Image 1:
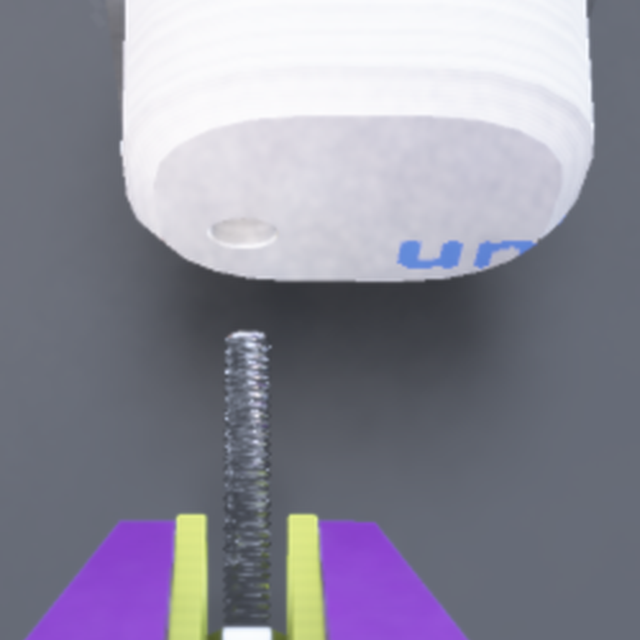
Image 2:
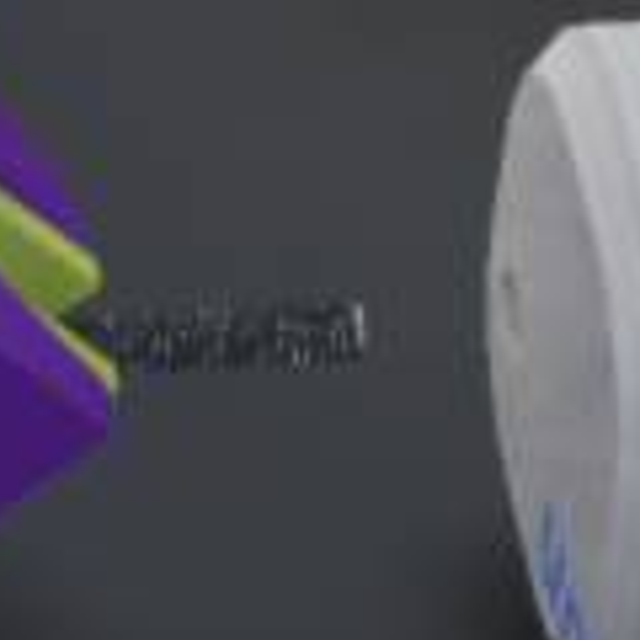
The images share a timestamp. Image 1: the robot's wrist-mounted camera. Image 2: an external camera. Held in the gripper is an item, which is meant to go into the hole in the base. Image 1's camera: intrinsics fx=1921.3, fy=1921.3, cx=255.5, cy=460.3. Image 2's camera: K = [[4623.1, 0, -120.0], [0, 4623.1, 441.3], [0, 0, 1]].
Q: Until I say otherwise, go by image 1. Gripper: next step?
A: It's lined up and straight, so push it straight in.
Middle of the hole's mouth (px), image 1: (243, 233)
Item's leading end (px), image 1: (247, 339)
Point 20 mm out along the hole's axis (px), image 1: (242, 527)
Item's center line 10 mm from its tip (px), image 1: (247, 488)
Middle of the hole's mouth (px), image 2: (511, 317)
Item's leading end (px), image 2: (359, 330)
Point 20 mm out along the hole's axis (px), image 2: (96, 341)
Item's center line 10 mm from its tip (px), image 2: (151, 343)
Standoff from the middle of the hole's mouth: 7.4 mm
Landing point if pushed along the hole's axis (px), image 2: (512, 321)
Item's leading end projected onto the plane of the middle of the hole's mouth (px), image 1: (247, 233)
